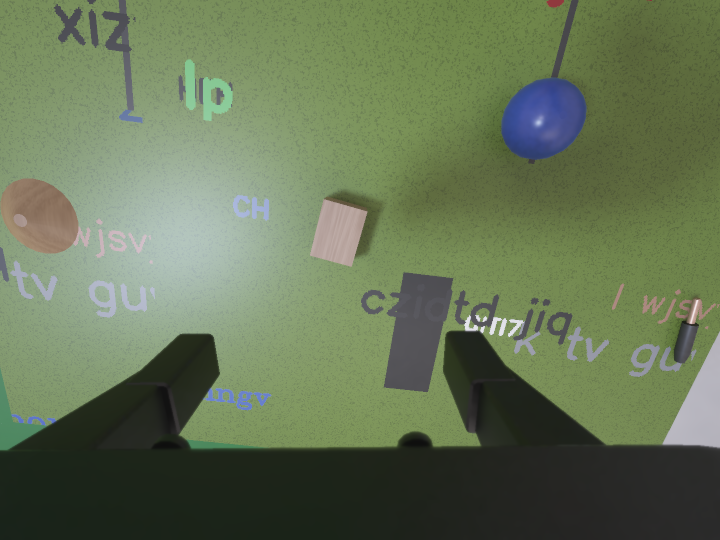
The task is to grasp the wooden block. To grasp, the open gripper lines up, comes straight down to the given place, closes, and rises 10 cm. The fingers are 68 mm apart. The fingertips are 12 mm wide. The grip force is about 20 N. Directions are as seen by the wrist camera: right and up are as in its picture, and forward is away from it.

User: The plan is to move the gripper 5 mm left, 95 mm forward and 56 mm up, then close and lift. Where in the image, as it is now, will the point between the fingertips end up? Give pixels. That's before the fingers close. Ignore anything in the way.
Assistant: (337, 216)

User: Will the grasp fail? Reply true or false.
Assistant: false
